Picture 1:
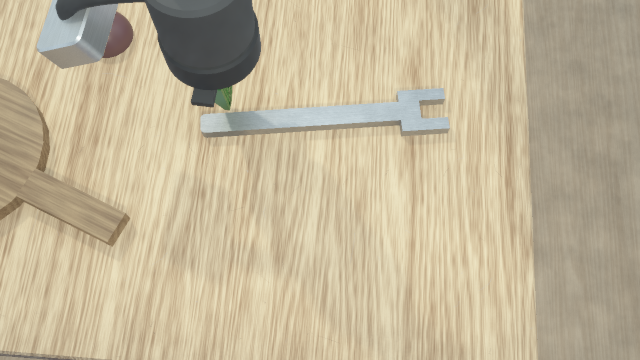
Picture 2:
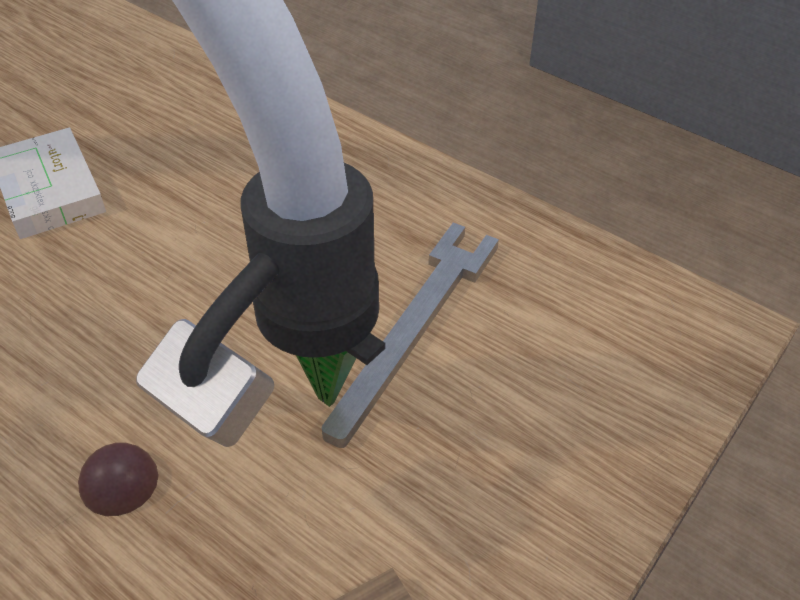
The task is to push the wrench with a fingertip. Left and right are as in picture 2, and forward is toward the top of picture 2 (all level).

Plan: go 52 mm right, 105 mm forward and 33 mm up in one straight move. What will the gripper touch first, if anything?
Nothing
